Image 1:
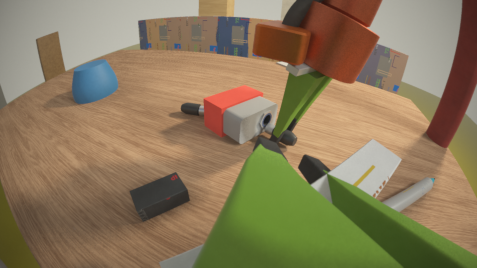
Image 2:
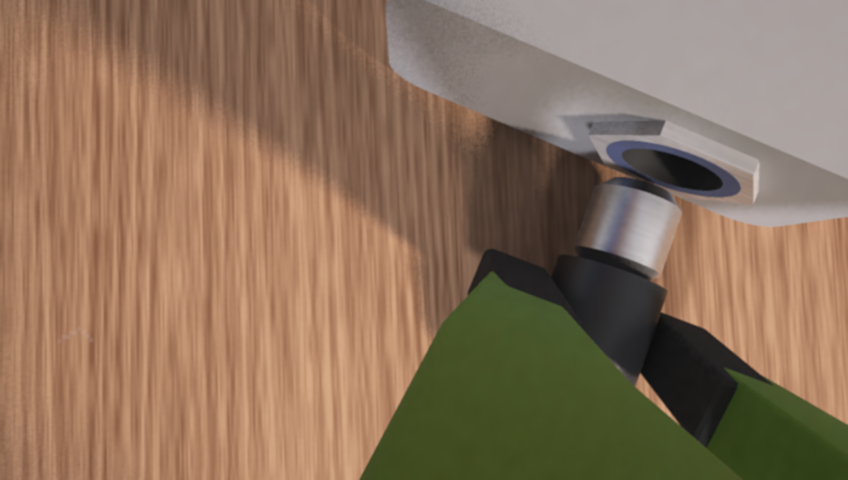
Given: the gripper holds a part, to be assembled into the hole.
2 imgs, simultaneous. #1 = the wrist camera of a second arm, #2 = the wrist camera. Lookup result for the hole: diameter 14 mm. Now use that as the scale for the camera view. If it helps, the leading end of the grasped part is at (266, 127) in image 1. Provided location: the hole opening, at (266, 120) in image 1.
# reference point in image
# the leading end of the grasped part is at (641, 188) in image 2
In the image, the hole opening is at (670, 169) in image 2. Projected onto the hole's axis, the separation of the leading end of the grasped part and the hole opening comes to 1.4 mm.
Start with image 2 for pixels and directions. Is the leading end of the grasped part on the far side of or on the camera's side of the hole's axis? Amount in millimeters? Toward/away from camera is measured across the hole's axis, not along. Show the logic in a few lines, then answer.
Image 2: tip at (641, 188), hole at (670, 169)
Image 1: tip at (266, 127), hole at (266, 120)
Let g be the gap along the axis, d the offset away from image 2's camera, and s the offset to the right in image 2
s ≈ -2.9 mm
In image 2 it looks 4.0 mm out along the axis: 0.96 g + 0.29 d = 4.0
In image 1 it looks 7.9 mm across the axis (down is positive): 0.61 d - 0.79 s = 7.9
Solving: g = 1.4 mm, d = 9.2 mm
So: Far side, 9.2 mm
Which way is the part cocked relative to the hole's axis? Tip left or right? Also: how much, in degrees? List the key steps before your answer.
Tip at (641, 188)
20 mm back along its center line: (598, 310)
If it were straight, that would be at (593, 308)
The difference has a component of 5.8 px right
At about 6.84 px/mm, that's 5.8 / 6.84 = 0.8 mm
Its rear end leans asin(0.8 / 20) = 2° that way, so its tip points left
So: Left, 2 degrees
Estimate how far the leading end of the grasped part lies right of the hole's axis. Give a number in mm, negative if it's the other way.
-2.9
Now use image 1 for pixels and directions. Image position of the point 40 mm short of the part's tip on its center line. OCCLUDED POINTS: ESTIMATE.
(294, 141)
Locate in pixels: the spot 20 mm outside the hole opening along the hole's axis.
(280, 127)
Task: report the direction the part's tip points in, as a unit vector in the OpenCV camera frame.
[-0.72, -0.42, 0.54]
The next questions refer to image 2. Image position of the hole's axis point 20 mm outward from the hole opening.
(618, 302)
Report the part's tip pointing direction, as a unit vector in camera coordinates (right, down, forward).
[0.35, -0.93, 0.07]
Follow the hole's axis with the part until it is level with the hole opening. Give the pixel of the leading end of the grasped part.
(644, 180)
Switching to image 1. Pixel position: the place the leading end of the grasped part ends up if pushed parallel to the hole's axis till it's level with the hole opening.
(265, 126)
